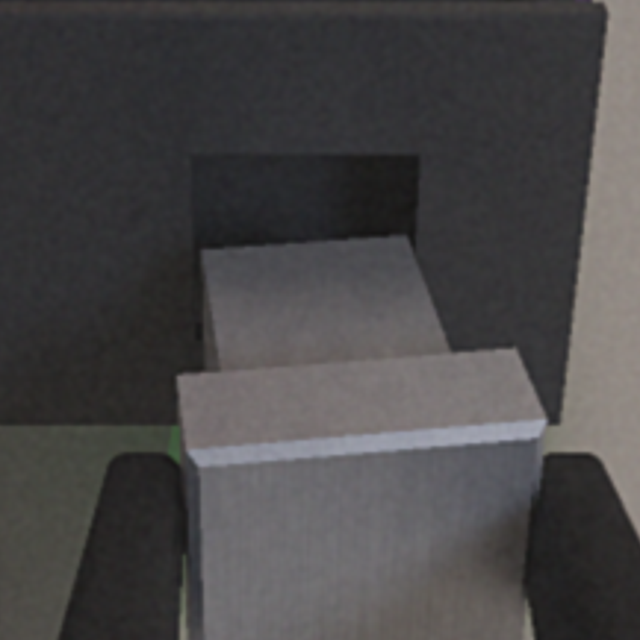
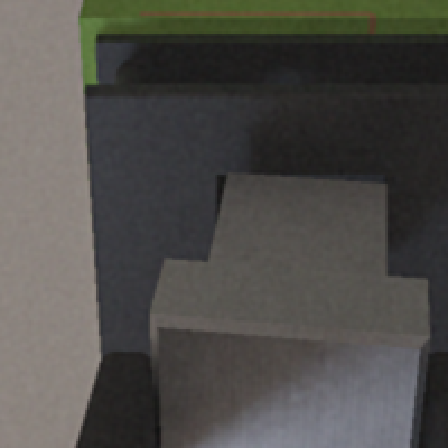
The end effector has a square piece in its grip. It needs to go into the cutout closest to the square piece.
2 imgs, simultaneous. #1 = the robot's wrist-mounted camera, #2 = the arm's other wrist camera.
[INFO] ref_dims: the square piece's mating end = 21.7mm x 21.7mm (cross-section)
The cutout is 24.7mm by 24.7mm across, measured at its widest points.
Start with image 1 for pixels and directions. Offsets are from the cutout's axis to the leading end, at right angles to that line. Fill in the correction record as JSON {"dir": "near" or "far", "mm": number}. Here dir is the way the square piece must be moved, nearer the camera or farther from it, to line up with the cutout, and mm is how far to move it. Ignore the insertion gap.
{"dir": "near", "mm": 5.3}
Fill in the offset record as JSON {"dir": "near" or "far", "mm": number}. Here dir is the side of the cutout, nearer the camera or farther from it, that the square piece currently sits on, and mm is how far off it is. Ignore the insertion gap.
{"dir": "far", "mm": 5.3}
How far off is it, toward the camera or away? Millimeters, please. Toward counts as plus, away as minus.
-5.3 mm
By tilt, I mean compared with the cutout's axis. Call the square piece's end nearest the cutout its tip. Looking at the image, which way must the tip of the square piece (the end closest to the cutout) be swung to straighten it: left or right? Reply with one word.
right
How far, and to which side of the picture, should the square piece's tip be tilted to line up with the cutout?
7.3° to the right
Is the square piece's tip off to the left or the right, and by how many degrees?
The left, 7.3°
